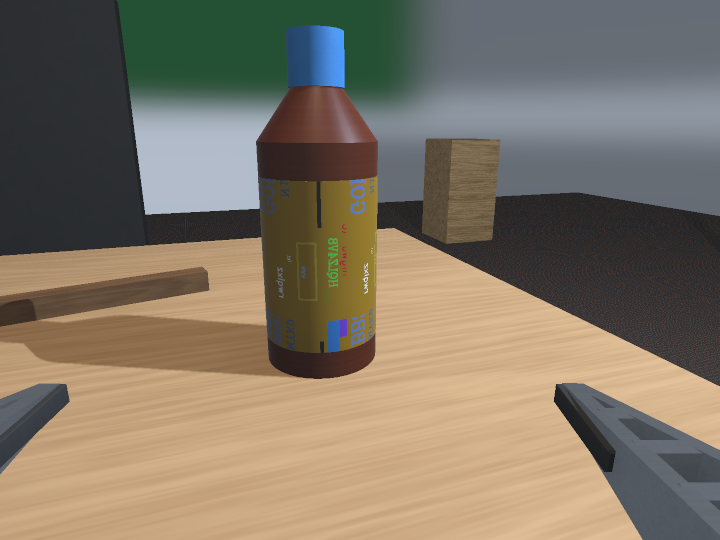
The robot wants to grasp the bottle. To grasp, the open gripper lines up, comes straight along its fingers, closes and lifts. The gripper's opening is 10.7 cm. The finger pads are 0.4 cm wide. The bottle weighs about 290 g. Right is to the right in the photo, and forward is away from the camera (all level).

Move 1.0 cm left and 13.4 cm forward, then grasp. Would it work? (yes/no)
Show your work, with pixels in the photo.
Open fingertips: [209, 245] and [428, 245]
Their height above the table: 7.1 cm
Way in: clear.
The fingers overlap it by 0.5 cm from their tips.
They only catch its edge, so the first finger pushes it aside.
Answer: no
